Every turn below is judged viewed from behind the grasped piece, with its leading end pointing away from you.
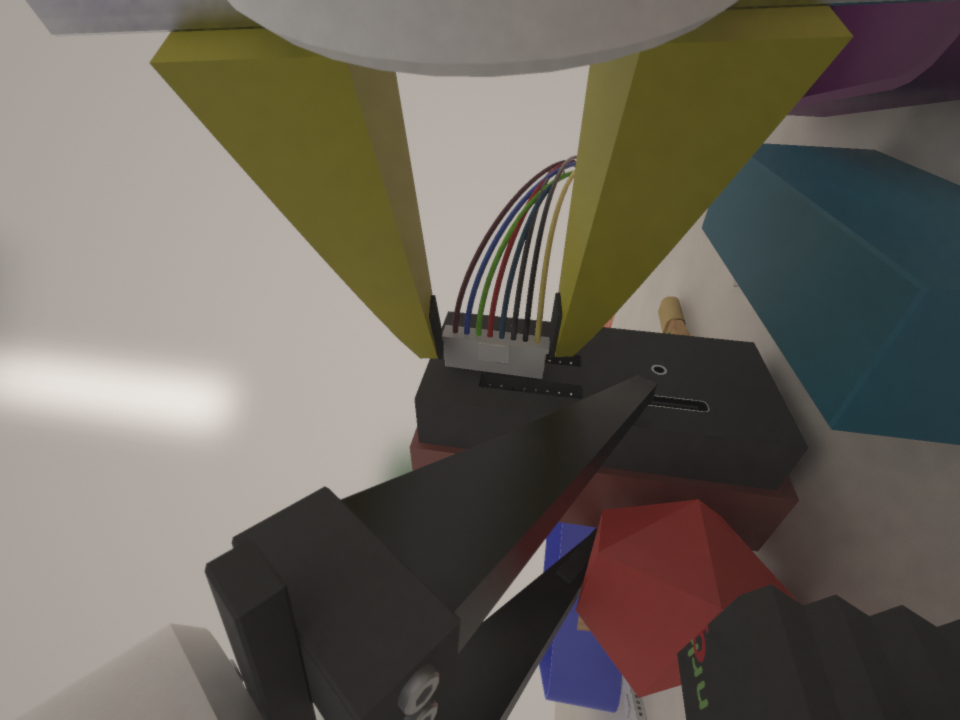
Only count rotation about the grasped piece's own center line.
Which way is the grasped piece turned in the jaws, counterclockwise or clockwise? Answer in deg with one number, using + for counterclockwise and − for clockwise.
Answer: -9
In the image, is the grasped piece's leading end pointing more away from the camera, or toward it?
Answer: away
